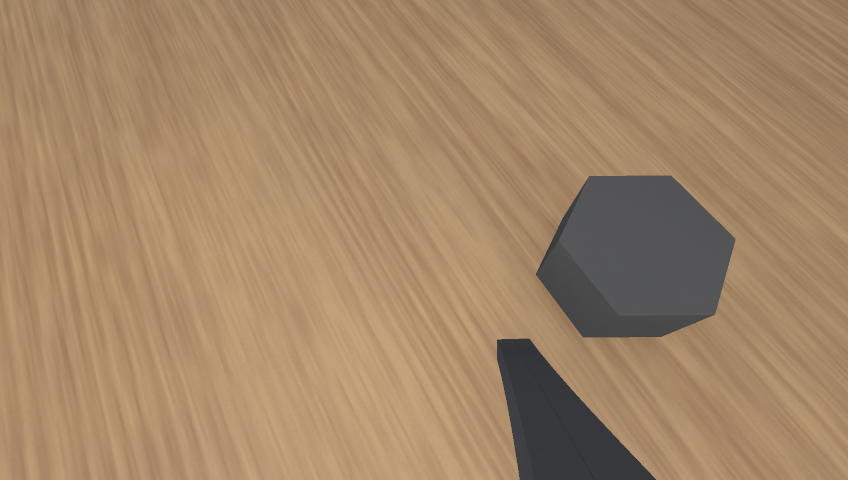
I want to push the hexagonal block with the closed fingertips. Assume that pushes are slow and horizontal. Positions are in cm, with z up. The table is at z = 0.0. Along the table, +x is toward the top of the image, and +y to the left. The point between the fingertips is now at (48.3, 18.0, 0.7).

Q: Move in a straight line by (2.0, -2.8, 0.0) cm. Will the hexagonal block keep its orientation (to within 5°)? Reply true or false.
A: true

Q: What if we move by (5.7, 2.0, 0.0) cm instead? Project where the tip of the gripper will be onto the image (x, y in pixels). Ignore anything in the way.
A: (447, 200)

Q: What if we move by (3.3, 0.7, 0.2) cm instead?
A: (485, 254)
